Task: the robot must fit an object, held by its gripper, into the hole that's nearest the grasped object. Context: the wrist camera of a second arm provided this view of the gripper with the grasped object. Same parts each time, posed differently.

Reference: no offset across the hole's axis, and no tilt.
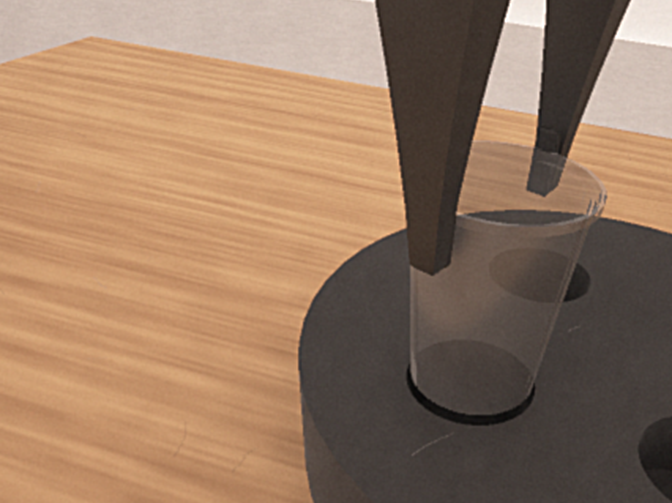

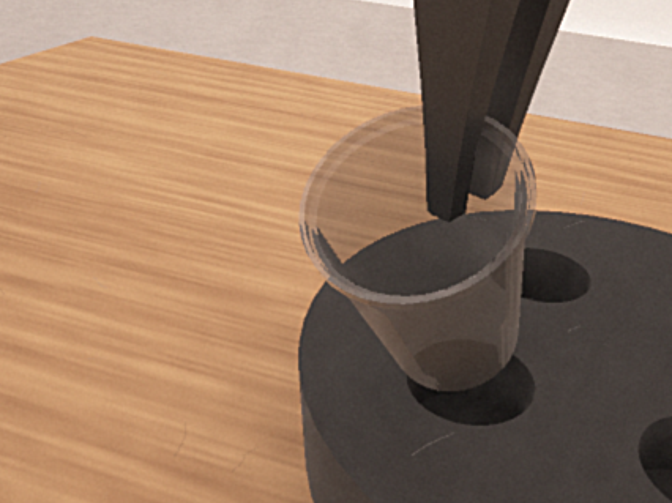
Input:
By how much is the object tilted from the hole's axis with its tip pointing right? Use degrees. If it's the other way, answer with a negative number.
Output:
10.3
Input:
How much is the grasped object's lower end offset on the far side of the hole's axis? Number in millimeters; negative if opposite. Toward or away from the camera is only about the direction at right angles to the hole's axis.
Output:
0
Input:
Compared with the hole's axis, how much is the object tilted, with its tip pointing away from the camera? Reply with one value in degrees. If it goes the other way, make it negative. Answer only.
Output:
28.5
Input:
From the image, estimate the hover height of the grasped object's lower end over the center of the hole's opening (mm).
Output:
14 mm

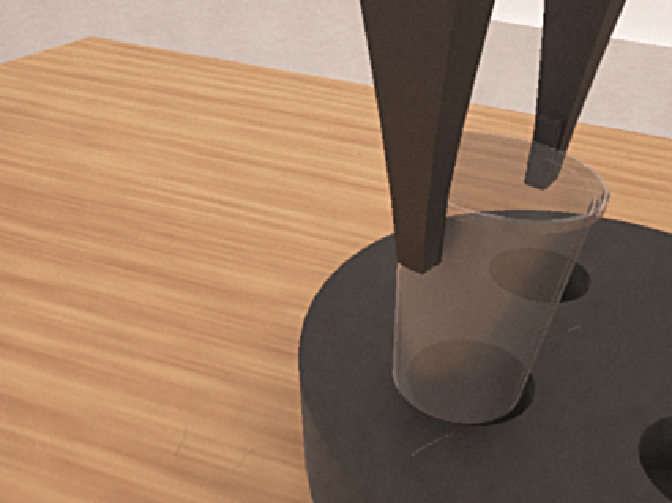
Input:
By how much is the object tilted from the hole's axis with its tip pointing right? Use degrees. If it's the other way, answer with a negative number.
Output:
-2.8
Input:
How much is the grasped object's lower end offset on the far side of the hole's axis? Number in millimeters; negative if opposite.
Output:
-8
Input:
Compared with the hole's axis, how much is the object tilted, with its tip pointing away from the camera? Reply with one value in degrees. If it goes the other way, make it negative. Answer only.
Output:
-1.0
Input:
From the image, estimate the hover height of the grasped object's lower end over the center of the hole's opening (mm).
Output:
7 mm

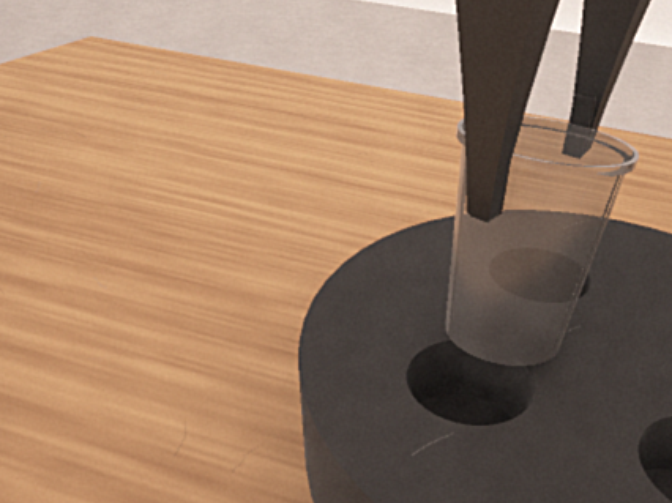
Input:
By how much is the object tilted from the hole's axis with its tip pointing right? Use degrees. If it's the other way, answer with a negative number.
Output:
-1.5
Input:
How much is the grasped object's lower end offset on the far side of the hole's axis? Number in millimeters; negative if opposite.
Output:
16
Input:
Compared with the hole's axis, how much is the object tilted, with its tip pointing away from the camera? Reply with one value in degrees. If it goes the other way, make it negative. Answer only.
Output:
-6.3
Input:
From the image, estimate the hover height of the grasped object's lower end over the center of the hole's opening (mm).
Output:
5 mm

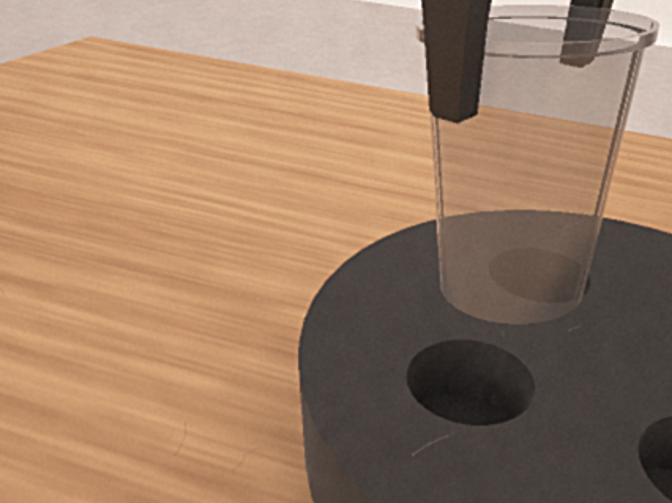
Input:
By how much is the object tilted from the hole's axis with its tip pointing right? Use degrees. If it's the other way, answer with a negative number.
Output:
5.3
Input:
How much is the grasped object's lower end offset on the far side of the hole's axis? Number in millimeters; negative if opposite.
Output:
-2
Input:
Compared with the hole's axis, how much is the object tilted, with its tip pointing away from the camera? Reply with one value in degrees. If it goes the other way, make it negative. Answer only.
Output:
-2.4
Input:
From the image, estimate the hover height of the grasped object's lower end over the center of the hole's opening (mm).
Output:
31 mm

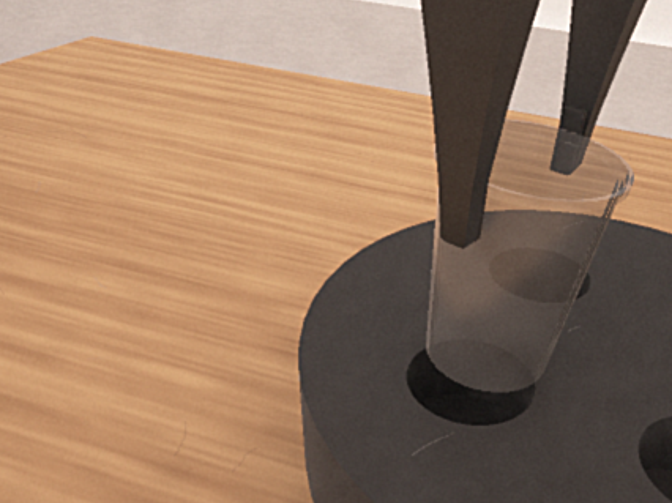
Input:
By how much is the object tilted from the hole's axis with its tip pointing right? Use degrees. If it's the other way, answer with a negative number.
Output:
-2.7
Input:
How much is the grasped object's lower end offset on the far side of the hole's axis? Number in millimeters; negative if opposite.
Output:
5
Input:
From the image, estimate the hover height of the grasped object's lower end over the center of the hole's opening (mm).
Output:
6 mm

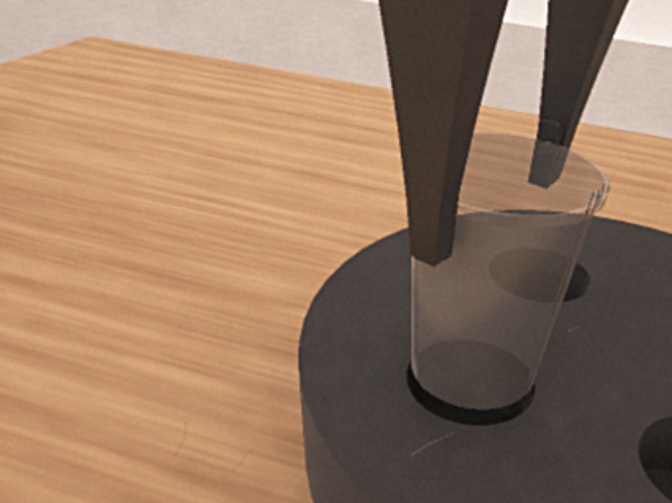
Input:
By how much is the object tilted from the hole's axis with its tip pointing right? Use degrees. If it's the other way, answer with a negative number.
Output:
0.0
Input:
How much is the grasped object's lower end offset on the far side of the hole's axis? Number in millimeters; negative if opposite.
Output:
0
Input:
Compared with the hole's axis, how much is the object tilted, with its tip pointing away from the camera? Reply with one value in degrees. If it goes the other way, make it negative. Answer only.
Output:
0.0
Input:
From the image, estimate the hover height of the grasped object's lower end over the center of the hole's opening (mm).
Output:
5 mm
